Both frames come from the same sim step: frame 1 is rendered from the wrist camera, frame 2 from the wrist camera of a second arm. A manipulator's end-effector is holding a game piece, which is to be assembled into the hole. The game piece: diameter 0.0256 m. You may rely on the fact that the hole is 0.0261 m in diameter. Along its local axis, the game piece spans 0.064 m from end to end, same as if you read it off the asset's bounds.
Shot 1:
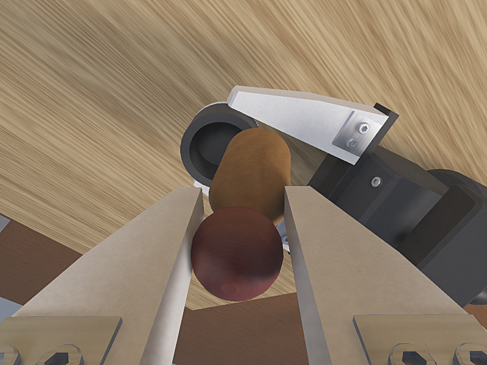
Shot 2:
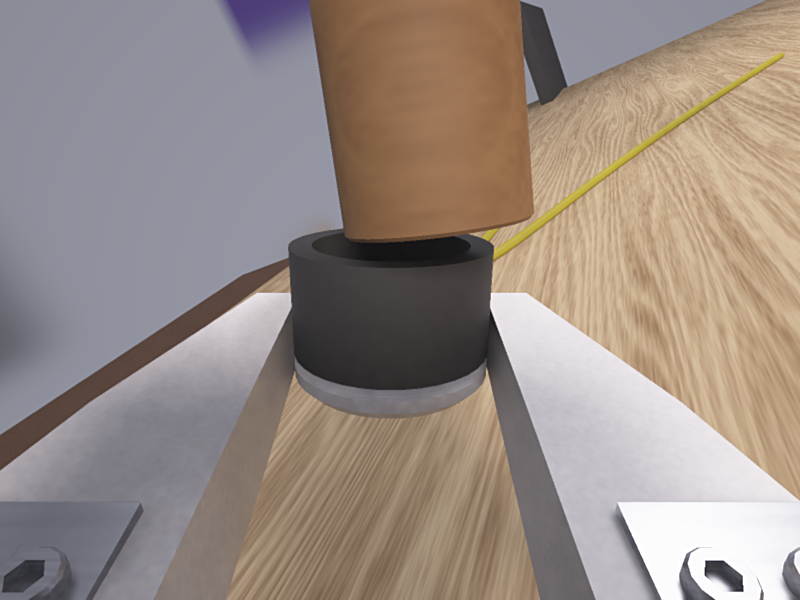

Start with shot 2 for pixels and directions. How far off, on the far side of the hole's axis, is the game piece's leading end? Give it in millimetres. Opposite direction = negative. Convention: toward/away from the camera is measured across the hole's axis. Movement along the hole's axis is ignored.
-13.4

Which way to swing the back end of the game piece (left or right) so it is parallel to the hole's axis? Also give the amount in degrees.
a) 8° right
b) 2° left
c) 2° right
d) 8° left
a

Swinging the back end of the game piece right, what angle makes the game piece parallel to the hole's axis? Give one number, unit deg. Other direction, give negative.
8

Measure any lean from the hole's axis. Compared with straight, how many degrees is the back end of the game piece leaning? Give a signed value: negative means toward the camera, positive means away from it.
+4°

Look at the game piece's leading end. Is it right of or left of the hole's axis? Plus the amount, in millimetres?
Right, 6.9 mm

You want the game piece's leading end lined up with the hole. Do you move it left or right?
Left
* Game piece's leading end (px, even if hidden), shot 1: [258, 157]
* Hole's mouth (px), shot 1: [221, 153]
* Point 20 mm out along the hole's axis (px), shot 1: [216, 173]
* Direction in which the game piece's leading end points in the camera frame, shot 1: [0.13, -0.50, 0.85]
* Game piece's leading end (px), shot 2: [438, 226]
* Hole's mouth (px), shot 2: [391, 243]
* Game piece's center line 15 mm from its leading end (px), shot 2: [425, 111]
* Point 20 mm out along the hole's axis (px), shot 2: [392, 115]
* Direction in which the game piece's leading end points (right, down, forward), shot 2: [0.13, 0.97, 0.23]
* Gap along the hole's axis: 5.1 mm
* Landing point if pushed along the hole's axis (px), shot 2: [437, 262]
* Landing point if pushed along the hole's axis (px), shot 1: [257, 153]
